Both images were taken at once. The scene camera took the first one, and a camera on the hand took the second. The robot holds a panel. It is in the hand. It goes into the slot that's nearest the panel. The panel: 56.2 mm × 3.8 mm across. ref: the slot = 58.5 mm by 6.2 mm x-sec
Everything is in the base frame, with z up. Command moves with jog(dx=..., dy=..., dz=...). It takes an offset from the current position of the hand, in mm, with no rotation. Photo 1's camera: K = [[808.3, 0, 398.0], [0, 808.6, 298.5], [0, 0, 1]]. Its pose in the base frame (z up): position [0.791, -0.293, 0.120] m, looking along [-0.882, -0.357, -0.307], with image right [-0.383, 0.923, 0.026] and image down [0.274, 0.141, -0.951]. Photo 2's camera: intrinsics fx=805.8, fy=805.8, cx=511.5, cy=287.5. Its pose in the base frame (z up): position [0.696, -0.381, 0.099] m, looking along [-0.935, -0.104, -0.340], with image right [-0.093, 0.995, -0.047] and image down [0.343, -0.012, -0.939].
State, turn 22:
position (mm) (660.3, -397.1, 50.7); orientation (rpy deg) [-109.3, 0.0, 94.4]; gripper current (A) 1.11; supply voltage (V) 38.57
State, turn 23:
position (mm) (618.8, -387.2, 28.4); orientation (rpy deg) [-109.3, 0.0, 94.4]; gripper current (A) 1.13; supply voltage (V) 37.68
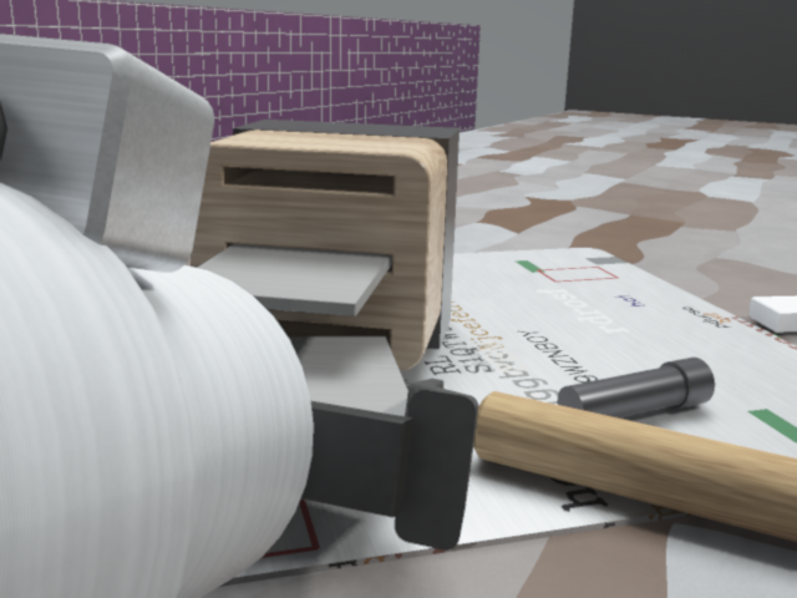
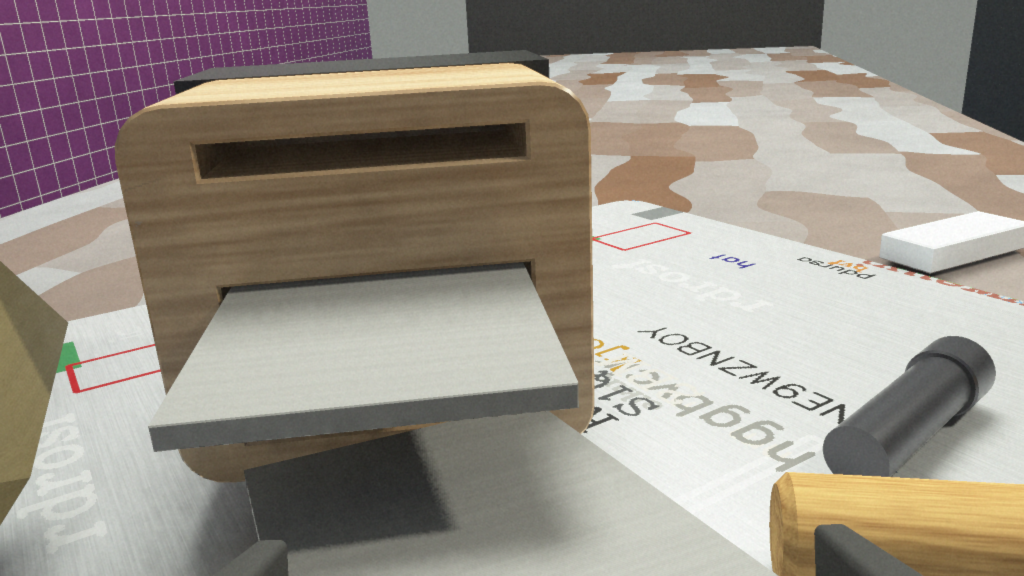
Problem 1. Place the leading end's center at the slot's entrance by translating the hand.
jog(dx=-11.2, dy=-3.8, dz=-0.2)
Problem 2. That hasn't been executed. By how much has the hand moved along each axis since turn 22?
(-41.5, 9.9, -22.3)
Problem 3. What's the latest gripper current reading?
1.13 A
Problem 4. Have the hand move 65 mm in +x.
jog(dx=65.0, dy=0.0, dz=0.0)
